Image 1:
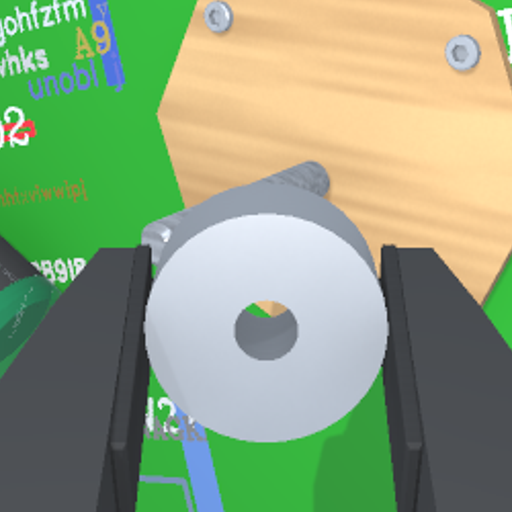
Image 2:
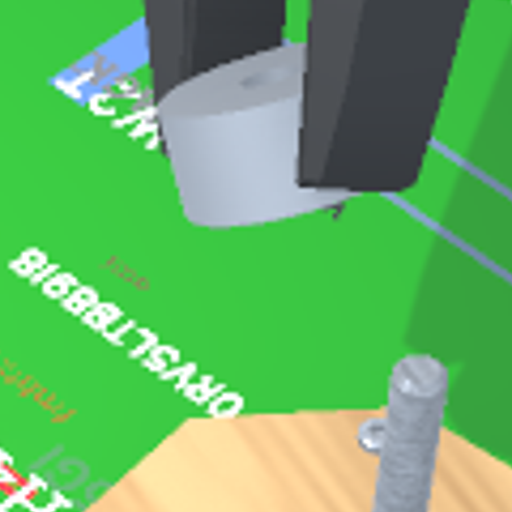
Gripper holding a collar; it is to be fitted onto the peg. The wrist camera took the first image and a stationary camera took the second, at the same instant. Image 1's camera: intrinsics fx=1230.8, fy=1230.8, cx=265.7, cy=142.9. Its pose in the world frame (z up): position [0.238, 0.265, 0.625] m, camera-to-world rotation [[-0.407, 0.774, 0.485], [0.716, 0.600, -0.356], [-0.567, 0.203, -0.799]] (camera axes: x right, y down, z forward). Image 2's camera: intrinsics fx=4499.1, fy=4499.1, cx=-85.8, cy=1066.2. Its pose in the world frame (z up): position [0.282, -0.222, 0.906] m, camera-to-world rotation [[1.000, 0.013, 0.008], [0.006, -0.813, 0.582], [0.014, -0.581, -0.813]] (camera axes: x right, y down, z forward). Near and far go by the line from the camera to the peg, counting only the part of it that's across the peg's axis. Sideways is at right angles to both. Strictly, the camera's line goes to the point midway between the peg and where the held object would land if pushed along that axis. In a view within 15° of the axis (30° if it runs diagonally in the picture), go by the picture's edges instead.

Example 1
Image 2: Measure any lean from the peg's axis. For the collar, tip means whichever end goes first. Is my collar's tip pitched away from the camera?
No.
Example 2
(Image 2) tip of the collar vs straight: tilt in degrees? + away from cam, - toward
-28.0°
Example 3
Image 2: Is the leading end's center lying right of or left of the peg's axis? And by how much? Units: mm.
18.9 mm left
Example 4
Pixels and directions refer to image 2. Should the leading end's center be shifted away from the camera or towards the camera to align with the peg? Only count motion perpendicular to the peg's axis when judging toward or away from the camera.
Towards
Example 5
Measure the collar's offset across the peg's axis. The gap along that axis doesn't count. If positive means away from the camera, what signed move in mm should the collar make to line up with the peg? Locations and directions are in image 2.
-20.9 mm
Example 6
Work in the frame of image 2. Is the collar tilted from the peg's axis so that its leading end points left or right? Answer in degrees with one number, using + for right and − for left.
21.2
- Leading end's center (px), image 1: (266, 289)
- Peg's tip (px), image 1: (154, 246)
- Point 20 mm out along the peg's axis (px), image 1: (65, 284)
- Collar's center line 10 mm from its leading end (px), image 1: (266, 316)
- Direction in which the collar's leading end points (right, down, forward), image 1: [0.00, -0.23, 0.97]
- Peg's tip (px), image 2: (421, 369)
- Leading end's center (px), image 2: (299, 185)
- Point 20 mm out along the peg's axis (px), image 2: (437, 257)
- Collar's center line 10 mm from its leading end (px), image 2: (280, 112)
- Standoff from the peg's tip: 9.9 mm
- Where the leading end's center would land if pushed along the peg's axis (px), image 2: (292, 240)
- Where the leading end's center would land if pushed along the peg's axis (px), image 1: (304, 269)
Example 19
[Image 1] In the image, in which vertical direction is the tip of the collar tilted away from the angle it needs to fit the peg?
Up
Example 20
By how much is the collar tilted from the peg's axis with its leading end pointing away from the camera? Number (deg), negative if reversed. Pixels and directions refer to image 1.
31.0
